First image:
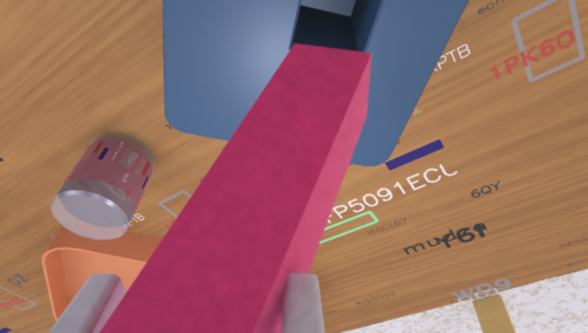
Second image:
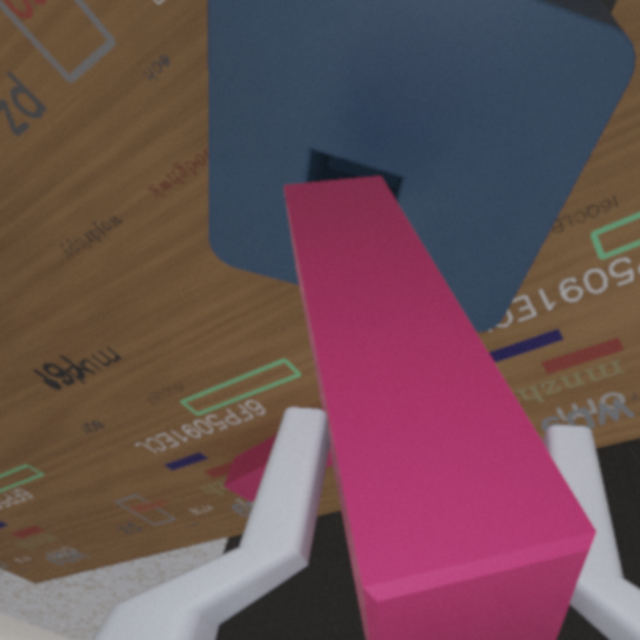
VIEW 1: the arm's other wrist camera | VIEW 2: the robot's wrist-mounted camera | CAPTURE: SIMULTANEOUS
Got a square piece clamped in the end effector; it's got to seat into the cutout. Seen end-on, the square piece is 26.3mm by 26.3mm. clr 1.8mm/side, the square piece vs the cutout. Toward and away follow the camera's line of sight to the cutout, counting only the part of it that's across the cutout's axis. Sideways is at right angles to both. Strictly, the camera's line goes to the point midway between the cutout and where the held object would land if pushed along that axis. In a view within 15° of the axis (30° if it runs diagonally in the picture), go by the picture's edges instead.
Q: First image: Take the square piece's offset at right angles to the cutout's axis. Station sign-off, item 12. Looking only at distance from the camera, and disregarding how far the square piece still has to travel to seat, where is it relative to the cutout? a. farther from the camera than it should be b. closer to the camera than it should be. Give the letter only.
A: a
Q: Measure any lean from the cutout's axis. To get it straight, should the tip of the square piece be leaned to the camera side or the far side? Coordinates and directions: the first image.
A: Lean it 4° to the far side.
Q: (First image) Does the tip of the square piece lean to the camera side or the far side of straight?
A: It leans to the camera side, by 4°.
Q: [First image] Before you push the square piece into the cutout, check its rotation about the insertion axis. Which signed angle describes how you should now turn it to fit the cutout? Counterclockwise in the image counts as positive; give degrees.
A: -15°
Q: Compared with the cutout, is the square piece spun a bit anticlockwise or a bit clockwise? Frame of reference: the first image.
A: anticlockwise
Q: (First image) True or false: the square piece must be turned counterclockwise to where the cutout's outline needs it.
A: False
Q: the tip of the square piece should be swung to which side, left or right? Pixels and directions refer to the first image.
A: left
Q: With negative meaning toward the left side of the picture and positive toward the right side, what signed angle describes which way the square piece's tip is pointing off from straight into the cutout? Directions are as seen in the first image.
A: +20°
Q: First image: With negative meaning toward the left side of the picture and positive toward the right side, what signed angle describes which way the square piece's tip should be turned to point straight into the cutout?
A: -20°
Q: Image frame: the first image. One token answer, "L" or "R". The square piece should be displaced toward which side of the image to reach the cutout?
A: R
